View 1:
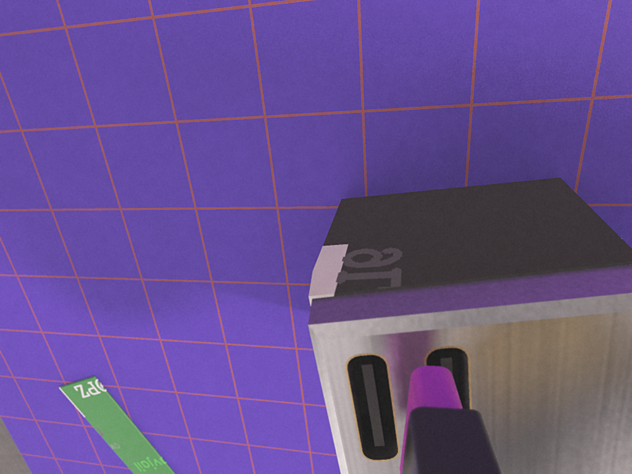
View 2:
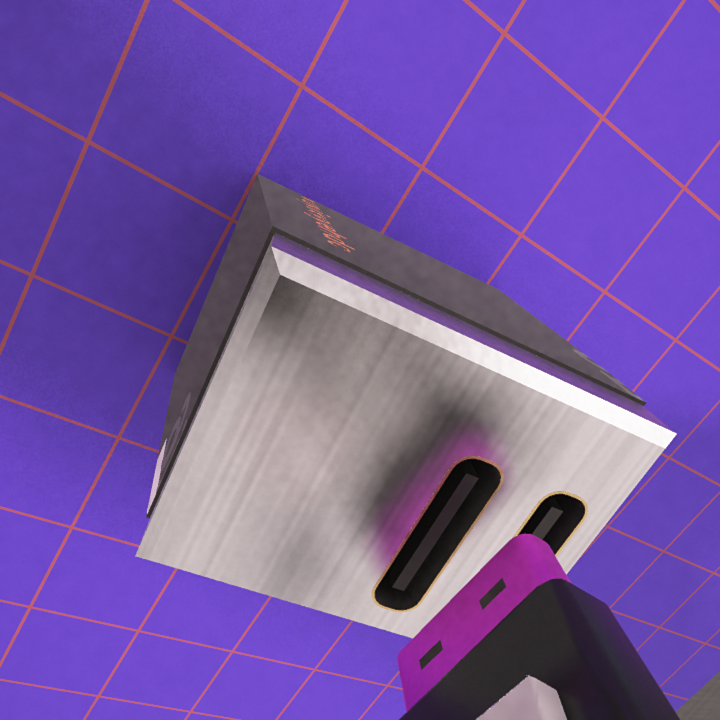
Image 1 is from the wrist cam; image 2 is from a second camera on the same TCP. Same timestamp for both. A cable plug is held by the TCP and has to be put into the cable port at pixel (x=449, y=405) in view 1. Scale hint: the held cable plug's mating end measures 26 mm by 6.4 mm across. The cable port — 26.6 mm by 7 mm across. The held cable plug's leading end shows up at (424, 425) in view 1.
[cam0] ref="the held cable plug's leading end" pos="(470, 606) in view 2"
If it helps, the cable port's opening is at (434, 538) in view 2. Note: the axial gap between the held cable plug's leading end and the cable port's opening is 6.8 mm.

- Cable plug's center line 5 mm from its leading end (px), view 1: (429, 452)
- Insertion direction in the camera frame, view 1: [0.07, -0.42, 0.90]
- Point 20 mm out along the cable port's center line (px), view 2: (477, 673)
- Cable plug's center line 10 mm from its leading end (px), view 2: (495, 677)
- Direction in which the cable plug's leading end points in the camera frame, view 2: [-0.09, -0.39, 0.92]
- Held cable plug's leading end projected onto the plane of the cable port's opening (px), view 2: (457, 567)
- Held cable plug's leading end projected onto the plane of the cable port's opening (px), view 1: (418, 394)

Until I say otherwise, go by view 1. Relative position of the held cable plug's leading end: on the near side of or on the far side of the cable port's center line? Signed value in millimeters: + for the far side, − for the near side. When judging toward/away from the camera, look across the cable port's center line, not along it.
-3.7

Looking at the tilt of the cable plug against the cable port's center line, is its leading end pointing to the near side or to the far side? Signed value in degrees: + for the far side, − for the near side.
0

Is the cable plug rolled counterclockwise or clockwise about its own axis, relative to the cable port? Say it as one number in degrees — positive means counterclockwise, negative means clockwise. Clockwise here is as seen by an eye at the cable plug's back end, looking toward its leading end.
-10
